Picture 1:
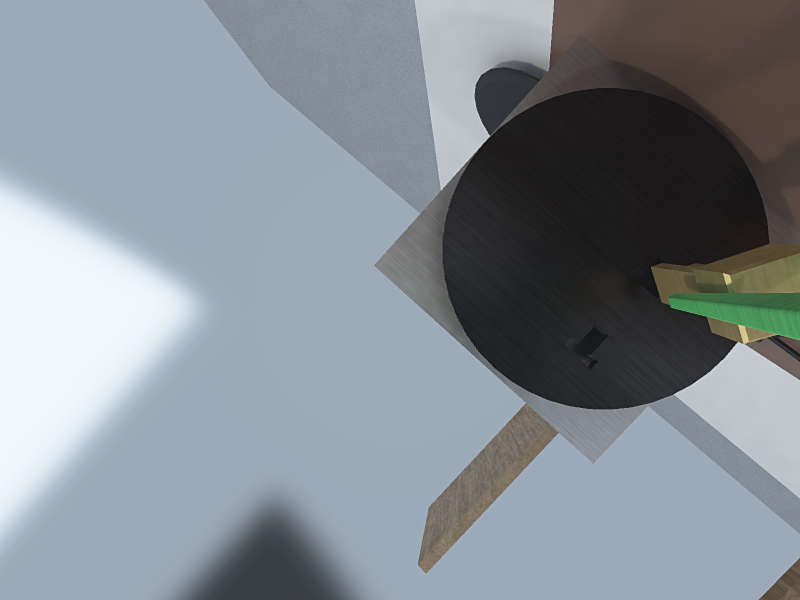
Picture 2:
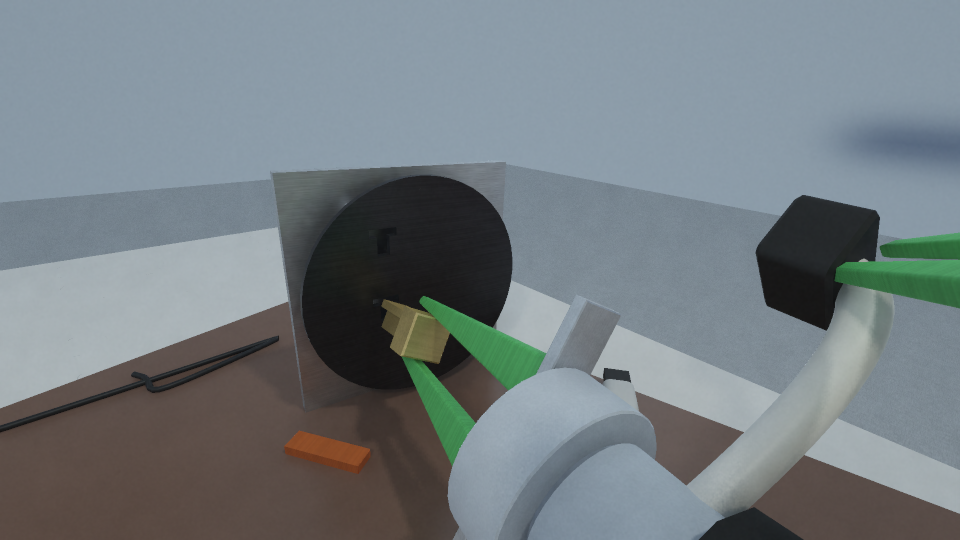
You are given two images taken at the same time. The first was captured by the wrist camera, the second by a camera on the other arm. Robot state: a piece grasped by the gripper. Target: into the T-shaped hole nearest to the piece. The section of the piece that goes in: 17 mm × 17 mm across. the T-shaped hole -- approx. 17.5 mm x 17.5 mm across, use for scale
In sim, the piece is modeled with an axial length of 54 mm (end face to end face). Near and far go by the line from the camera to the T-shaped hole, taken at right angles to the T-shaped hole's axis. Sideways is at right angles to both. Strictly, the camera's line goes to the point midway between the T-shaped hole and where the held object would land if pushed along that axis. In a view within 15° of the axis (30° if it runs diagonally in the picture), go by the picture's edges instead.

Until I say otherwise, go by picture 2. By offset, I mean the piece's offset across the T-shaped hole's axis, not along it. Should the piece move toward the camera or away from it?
away

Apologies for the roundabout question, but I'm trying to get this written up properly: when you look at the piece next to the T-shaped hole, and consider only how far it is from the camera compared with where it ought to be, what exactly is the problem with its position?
It's too close to the camera

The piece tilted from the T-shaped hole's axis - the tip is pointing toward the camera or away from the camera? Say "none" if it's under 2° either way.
away

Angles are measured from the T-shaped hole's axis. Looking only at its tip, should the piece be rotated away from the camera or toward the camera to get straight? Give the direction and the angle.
Toward the camera, 9°

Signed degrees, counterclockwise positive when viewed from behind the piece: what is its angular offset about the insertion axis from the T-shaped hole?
-27

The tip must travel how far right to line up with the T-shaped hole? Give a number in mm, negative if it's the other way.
0.7
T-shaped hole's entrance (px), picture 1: [655, 272]
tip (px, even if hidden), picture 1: [675, 277]
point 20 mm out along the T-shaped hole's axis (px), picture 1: [686, 270]
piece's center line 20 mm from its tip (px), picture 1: [704, 283]
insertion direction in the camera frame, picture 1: [0.03, -0.02, 1.00]
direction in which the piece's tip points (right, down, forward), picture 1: [0.15, -0.16, 0.98]
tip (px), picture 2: [390, 315]
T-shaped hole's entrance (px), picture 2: [386, 309]
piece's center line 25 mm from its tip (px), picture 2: [406, 325]
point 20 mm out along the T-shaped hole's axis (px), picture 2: [398, 321]
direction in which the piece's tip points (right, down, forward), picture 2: [-0.55, -0.16, 0.82]
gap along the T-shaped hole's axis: 12.7 mm
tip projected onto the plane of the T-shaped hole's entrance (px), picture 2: [383, 307]
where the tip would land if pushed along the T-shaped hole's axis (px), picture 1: [656, 278]

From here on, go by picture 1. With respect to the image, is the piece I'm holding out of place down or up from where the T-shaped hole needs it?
down

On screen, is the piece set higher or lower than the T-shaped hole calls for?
lower
